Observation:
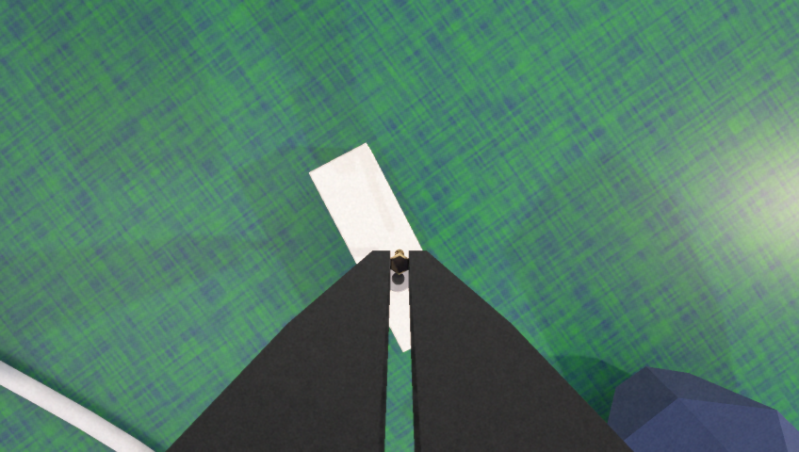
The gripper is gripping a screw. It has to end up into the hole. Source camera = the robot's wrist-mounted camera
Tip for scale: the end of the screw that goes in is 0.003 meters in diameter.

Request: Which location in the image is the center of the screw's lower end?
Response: (399, 253)

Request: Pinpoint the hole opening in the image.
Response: (398, 278)

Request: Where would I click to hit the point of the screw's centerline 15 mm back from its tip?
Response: (399, 260)

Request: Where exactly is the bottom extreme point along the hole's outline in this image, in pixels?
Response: (398, 285)

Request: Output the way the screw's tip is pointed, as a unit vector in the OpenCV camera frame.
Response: [0.00, -0.06, 1.00]

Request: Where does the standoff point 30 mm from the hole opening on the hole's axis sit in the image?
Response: (397, 297)

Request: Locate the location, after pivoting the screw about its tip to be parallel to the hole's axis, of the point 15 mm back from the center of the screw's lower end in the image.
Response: (399, 260)

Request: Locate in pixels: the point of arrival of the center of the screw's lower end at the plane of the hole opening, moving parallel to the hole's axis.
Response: (399, 252)

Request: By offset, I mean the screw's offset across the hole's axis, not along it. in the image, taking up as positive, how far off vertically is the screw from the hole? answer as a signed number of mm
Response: +8 mm

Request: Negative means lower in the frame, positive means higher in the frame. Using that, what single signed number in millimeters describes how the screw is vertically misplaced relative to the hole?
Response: +8 mm
